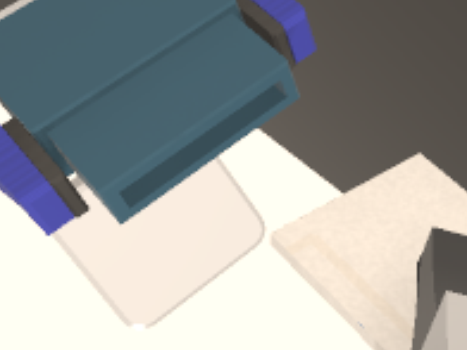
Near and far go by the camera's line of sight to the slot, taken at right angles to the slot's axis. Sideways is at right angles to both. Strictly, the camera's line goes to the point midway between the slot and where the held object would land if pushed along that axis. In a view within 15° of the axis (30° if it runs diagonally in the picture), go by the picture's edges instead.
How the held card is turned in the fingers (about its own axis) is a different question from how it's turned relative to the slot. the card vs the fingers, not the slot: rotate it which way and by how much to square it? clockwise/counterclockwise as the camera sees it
clockwise, 18.3°
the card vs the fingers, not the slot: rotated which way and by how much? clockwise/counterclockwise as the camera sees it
counterclockwise, 18.3°
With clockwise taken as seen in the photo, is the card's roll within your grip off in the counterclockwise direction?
Yes
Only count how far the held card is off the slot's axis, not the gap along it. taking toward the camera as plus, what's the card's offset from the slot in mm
-5.0 mm
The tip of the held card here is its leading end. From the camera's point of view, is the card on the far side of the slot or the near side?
The far side
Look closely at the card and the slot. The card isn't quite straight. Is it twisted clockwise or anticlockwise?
clockwise
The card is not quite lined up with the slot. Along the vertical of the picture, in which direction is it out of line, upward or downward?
Upward
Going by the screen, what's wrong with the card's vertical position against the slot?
It's high
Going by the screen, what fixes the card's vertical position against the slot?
Bring it lower
